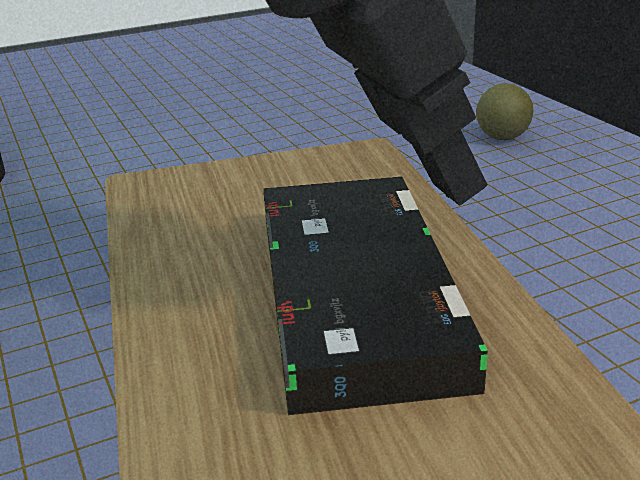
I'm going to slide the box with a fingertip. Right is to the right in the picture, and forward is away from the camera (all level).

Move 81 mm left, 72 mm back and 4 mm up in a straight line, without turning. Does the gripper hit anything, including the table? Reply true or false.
false
